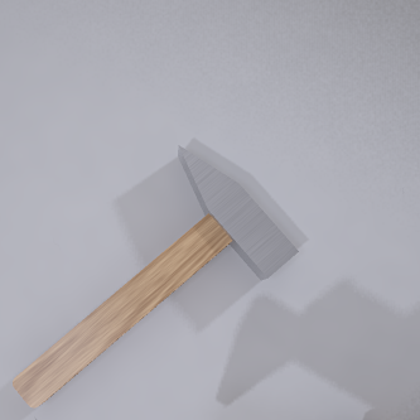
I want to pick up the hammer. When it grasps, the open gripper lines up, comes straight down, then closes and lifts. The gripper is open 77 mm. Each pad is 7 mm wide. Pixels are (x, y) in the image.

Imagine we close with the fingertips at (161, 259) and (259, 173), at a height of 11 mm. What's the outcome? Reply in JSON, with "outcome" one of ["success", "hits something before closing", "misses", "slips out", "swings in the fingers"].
{"outcome": "hits something before closing"}
